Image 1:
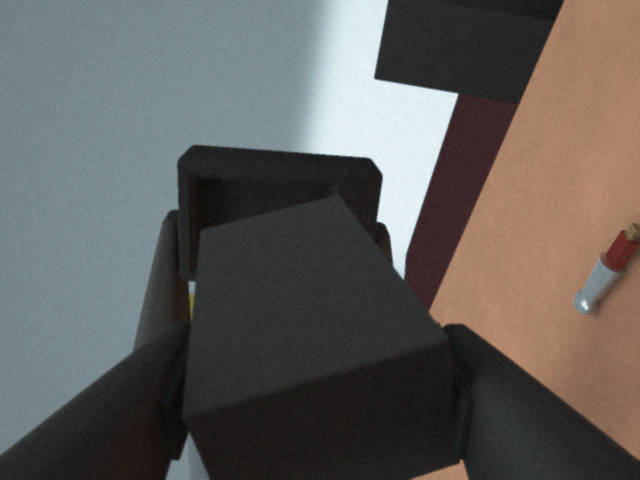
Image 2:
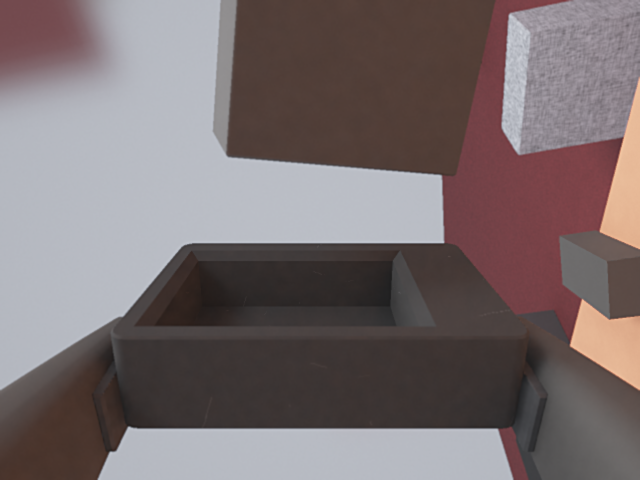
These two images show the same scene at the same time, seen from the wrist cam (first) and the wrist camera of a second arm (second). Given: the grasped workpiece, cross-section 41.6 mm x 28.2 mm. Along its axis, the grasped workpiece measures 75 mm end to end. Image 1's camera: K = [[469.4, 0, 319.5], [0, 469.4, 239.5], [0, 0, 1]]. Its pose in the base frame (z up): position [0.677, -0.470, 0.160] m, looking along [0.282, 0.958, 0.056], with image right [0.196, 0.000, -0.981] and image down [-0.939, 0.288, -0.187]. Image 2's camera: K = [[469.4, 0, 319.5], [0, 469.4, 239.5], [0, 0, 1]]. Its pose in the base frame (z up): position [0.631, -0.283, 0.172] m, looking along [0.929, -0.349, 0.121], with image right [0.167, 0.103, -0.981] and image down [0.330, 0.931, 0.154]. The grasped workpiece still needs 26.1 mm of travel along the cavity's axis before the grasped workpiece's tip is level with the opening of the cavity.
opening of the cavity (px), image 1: (262, 229)
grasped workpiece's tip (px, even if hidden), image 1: (281, 253)
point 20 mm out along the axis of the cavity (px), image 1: (258, 252)
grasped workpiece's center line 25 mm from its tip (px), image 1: (292, 293)
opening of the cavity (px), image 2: (291, 281)
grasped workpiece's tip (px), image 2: (325, 153)
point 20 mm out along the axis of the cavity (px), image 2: (289, 187)
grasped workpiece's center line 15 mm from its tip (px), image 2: (336, 73)
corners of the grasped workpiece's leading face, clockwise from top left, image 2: (214, 134), (390, 151), (452, 176), (228, 157)
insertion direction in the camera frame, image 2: [0.00, 0.95, 0.32]
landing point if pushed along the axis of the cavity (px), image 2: (325, 276)
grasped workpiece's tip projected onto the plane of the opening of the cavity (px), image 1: (282, 223)
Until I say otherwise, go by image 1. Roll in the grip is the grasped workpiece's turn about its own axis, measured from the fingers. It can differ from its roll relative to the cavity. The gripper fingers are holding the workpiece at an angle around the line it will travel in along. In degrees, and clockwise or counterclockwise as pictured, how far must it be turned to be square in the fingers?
11 degrees, clockwise
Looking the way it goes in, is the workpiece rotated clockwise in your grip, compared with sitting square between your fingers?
No
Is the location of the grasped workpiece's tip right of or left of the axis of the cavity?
right
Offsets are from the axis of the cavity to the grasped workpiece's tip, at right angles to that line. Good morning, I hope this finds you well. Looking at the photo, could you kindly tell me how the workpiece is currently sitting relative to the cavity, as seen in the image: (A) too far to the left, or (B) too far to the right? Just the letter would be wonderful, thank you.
B
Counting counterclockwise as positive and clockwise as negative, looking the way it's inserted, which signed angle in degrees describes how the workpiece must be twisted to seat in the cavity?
-16°
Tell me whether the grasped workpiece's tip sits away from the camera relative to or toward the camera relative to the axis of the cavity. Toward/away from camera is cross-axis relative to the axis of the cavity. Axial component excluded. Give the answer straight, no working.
toward
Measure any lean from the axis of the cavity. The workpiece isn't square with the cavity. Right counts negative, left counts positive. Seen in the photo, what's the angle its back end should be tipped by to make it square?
8°
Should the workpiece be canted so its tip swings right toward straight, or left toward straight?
Right
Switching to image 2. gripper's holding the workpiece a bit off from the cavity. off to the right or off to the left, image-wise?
to the right
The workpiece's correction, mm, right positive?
-7.2 mm
